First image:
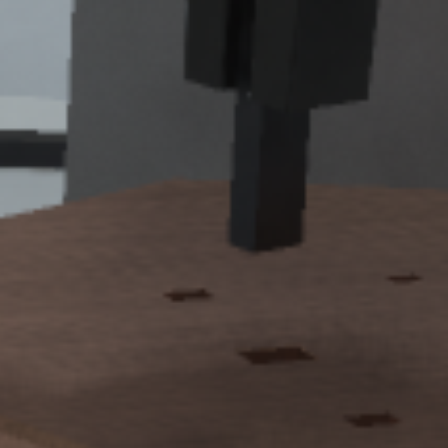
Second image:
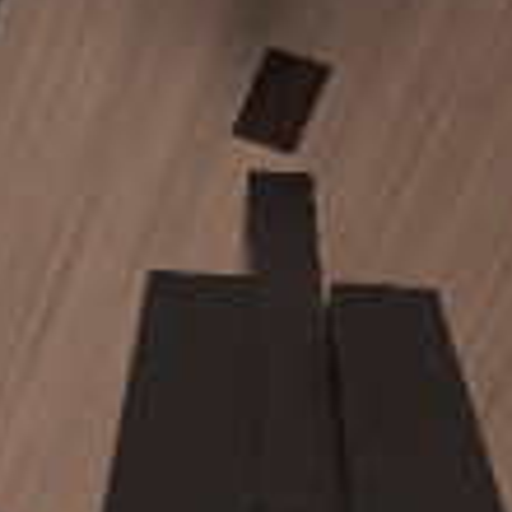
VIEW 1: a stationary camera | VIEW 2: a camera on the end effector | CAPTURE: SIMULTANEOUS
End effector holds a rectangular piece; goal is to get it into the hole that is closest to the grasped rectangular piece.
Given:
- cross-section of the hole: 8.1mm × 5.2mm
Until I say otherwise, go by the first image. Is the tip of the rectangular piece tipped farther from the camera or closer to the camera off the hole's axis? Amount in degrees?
0°
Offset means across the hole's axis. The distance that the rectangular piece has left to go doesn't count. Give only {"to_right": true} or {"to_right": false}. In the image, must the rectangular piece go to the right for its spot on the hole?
{"to_right": true}
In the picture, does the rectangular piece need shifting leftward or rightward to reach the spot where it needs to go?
It needs shifting rightward.
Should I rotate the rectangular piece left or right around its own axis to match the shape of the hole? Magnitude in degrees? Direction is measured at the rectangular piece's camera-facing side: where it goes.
16° left
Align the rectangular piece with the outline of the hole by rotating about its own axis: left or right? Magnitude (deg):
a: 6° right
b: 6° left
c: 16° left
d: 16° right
c
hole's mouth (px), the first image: (276, 354)
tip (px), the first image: (265, 244)
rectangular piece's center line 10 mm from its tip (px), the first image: (269, 161)
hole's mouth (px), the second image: (281, 102)
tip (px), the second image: (275, 217)
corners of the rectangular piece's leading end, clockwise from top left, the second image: (247, 169), (312, 173), (302, 263), (239, 259)
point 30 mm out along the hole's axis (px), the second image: (294, 316)
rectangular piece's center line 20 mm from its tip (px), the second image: (283, 377)
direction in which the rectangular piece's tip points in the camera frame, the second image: [0.07, -0.51, 0.86]
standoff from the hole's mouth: 14 mm
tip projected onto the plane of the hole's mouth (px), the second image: (271, 127)
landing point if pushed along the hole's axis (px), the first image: (258, 356)
